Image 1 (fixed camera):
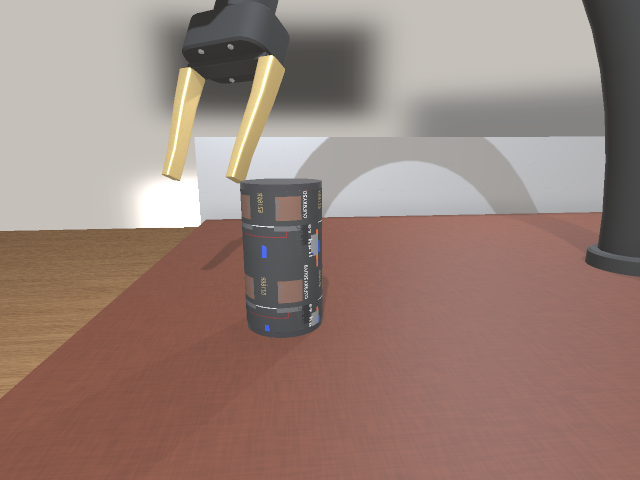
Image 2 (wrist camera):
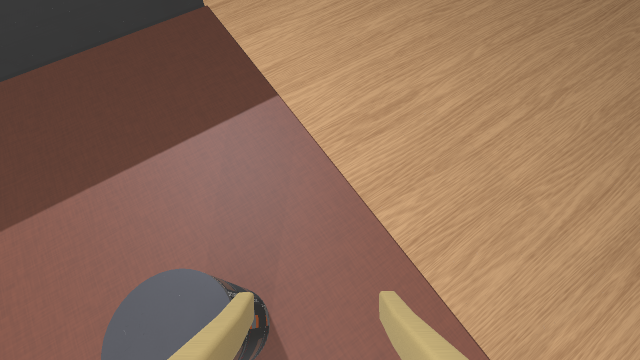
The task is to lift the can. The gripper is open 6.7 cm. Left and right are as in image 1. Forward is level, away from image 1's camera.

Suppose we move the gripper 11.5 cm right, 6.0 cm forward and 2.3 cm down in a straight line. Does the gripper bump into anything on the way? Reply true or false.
true
